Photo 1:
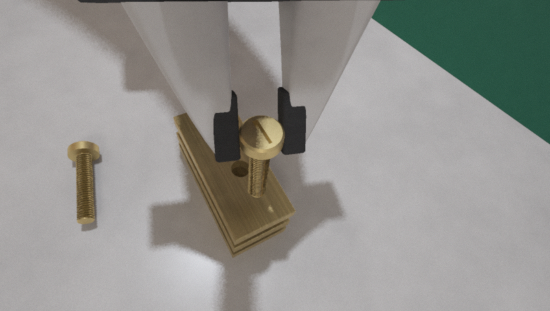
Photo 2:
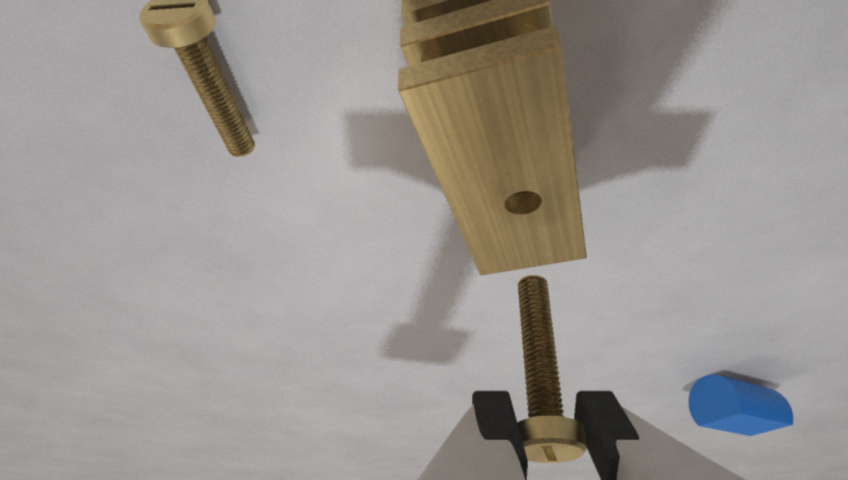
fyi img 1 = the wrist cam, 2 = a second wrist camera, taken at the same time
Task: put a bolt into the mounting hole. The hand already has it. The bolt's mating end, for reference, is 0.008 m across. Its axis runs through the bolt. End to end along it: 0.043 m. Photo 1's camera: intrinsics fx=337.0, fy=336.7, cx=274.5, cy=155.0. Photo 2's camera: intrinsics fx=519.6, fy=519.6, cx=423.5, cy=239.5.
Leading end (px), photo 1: (256, 189)
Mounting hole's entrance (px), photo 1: (240, 168)
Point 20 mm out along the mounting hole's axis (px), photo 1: (243, 148)
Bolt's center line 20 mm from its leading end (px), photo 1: (258, 166)
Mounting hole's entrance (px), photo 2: (523, 203)
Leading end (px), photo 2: (532, 282)
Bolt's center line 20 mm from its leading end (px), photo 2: (539, 352)
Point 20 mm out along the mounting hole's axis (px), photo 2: (532, 271)
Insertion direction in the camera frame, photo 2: [0.00, -0.81, 0.58]
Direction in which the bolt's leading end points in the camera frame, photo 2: [0.05, -0.78, 0.63]
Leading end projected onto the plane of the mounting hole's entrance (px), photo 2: (526, 243)
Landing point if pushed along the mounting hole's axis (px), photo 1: (253, 200)
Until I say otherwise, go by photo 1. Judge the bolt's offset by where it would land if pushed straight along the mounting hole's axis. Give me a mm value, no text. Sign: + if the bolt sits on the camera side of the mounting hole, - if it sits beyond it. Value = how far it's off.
15.2
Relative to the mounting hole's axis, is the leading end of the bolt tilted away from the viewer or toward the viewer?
Toward
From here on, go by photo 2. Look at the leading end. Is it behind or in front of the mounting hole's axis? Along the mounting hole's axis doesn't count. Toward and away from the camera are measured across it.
Behind
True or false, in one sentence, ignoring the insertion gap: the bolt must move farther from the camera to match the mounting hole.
False, it must not move farther from the camera.
